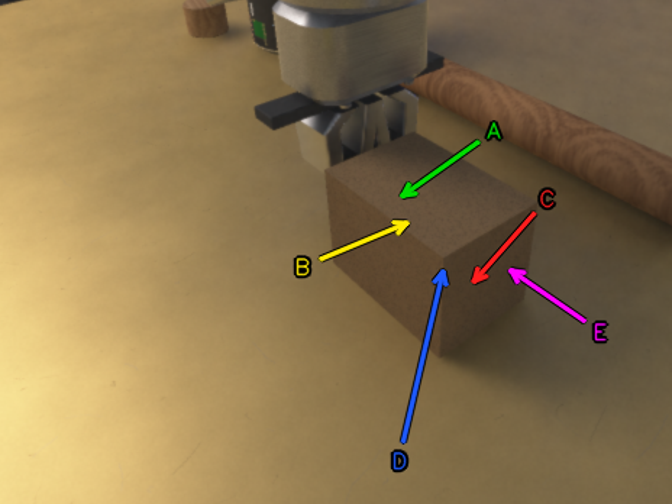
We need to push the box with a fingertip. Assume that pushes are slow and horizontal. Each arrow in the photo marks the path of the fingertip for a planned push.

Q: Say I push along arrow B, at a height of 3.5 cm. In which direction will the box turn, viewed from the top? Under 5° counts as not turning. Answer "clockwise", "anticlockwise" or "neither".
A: neither
